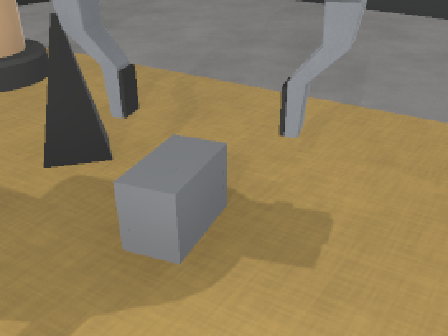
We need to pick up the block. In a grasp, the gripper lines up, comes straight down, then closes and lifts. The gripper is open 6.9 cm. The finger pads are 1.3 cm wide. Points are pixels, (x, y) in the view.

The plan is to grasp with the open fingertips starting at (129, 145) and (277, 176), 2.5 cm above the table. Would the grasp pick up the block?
Yes.
